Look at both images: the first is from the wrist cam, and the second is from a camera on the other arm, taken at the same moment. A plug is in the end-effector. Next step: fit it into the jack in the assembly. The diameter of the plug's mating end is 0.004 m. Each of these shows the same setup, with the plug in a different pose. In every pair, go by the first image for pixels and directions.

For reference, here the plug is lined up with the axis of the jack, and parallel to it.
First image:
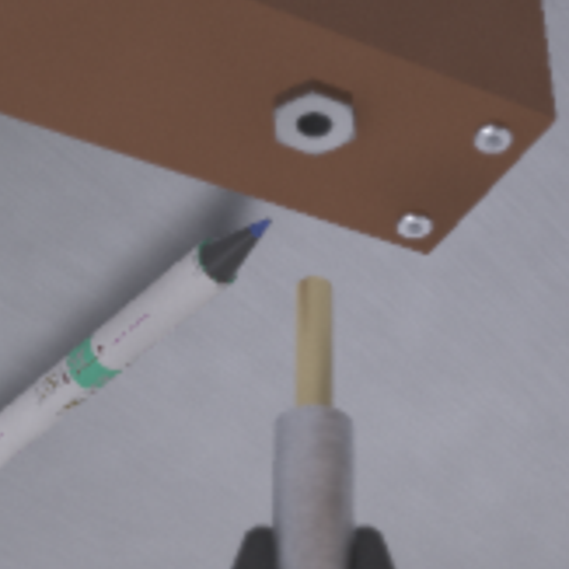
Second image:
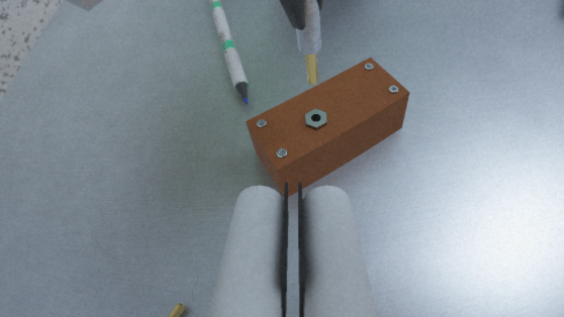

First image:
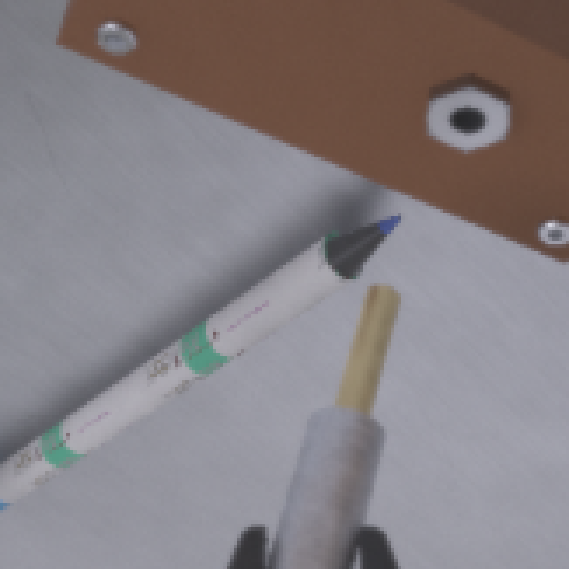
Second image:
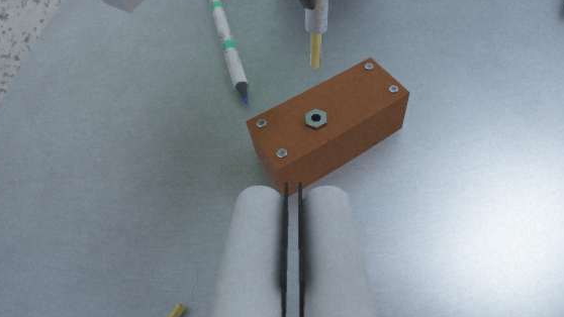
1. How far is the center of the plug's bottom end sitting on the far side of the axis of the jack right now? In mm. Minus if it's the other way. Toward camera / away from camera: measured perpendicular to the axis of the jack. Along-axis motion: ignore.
3.2
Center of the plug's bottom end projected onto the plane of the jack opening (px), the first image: (399, 135)

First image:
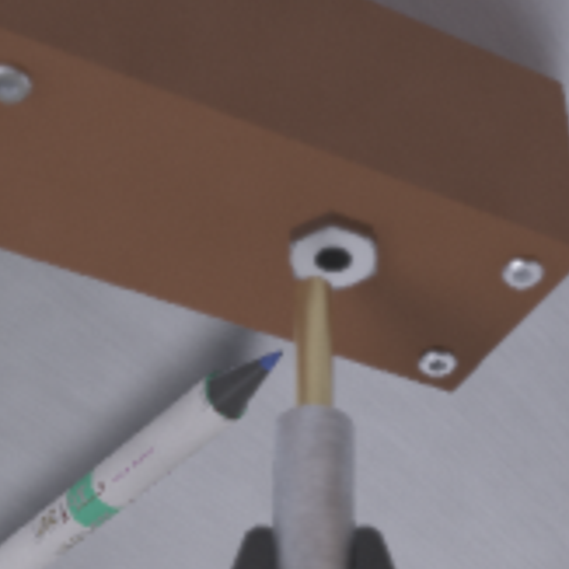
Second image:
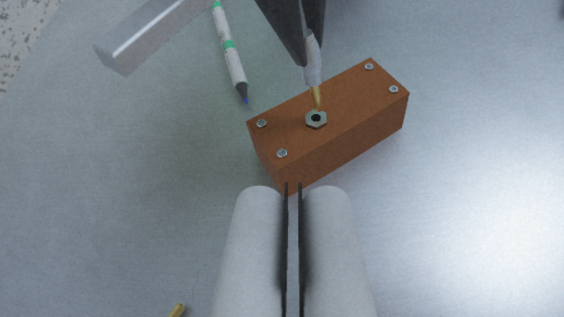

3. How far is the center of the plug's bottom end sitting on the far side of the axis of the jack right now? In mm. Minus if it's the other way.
-0.3
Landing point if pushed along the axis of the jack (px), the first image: (313, 257)

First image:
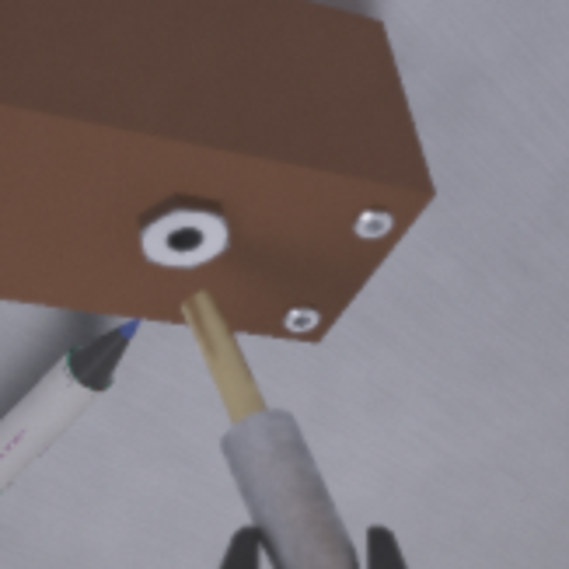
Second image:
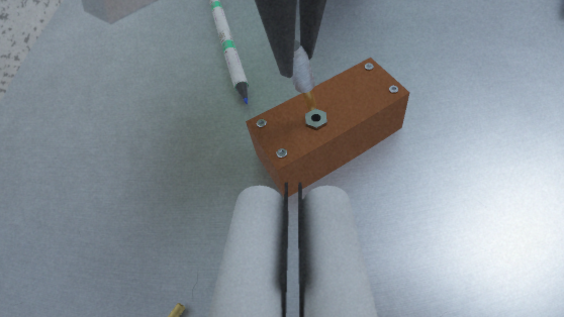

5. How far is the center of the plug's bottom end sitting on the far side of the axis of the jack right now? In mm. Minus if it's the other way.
1.4
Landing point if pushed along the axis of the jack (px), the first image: (188, 247)

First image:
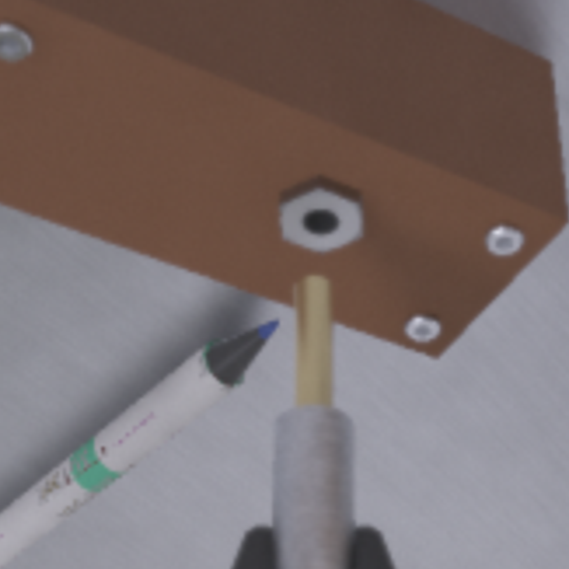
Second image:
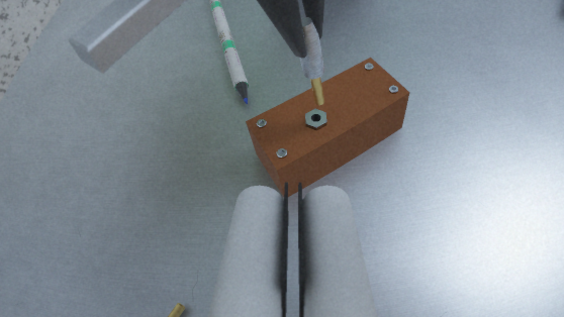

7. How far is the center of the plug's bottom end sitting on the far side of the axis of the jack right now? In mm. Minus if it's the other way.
-2.3
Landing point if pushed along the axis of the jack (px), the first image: (316, 207)
